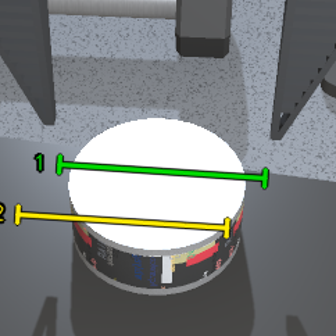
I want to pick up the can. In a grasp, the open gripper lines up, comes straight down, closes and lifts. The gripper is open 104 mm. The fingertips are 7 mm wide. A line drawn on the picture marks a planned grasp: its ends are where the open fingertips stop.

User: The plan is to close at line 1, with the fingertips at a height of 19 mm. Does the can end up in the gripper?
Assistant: Yes.
